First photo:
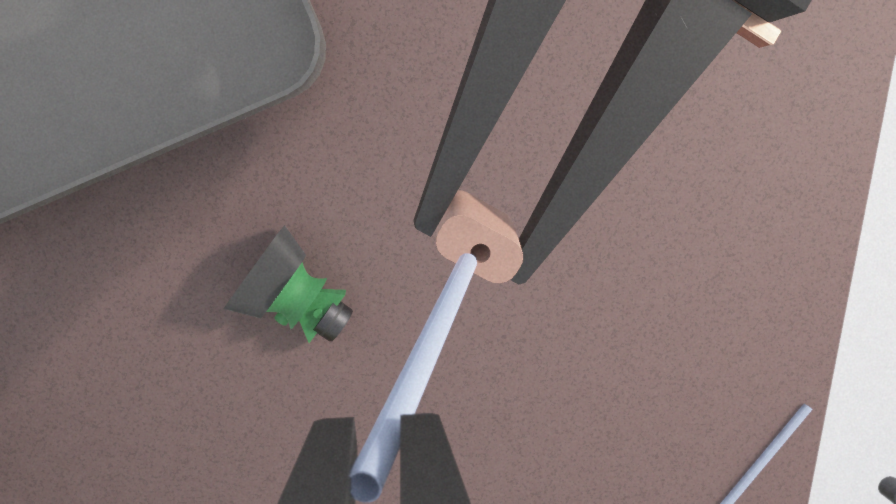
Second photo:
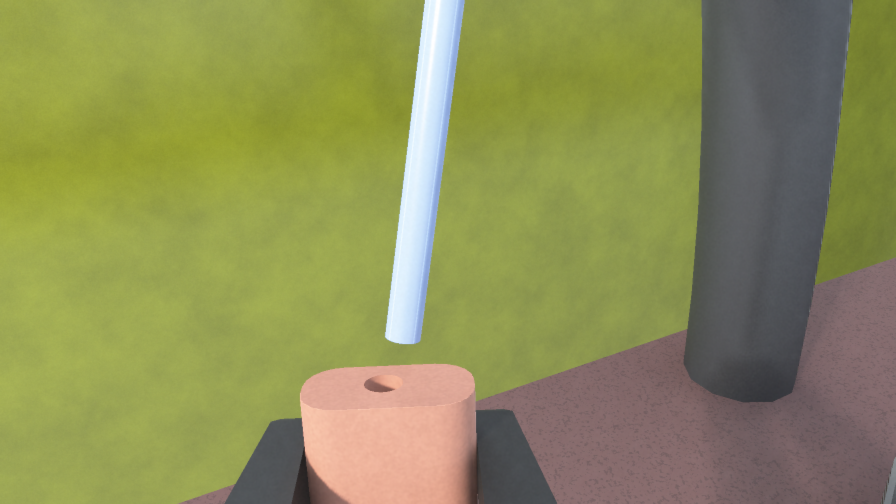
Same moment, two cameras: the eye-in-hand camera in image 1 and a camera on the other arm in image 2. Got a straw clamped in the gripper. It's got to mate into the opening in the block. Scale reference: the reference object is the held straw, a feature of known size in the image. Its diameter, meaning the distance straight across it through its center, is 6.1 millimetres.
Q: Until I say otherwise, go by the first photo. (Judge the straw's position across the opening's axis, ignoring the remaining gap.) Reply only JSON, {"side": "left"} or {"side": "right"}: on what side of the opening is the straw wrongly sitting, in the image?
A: {"side": "left"}
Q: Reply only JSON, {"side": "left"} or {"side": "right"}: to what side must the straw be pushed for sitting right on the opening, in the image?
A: {"side": "right"}
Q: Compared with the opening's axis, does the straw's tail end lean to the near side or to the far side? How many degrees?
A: near side, 3 deg
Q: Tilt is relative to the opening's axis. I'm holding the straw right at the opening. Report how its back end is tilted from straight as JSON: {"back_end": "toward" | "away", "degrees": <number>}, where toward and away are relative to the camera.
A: {"back_end": "toward", "degrees": 3}
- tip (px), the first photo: (467, 262)
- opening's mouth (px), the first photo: (480, 253)
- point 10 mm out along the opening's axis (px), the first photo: (481, 263)
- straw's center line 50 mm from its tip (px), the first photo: (439, 323)
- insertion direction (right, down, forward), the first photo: [0.00, -0.34, 0.94]
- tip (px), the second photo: (402, 337)
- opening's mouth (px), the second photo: (383, 383)
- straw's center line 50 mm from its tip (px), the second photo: (440, 36)
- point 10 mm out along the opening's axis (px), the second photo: (380, 328)
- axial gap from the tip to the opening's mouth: 7.1 mm
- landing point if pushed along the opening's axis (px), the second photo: (404, 375)
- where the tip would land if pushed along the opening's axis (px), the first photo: (466, 254)
